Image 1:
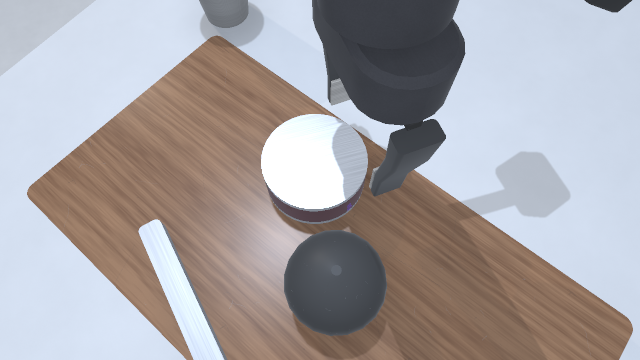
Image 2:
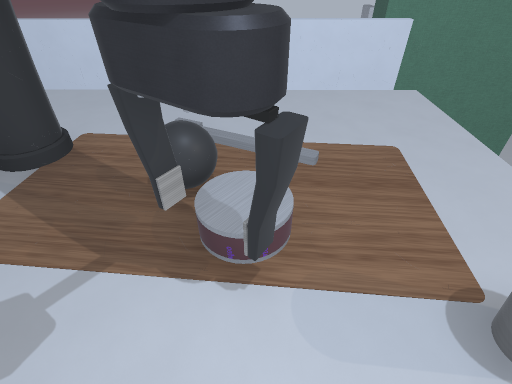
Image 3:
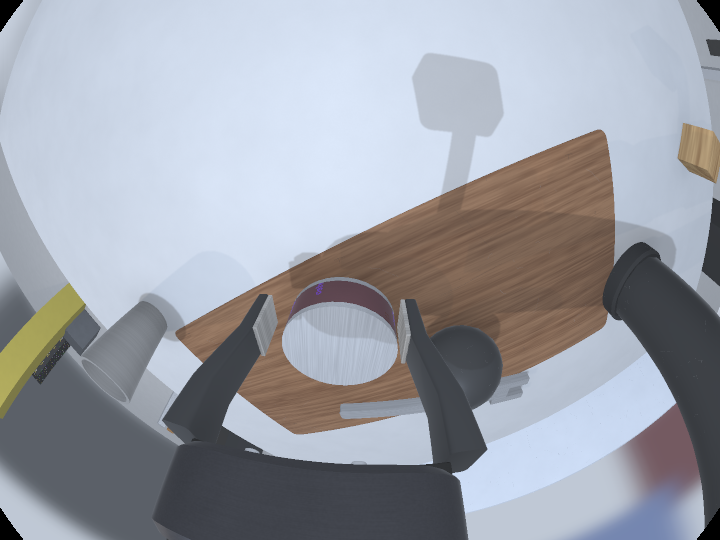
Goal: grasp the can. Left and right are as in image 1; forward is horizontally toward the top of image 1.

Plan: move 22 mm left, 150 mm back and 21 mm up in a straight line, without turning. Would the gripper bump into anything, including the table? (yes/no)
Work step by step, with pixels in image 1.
Path of the gripper's tip: (362, 139) to (340, 337)
Height above the table: 39 mm to 60 mm
After 40 mm, a finger hits the ball at (369, 244).
Answer: yes
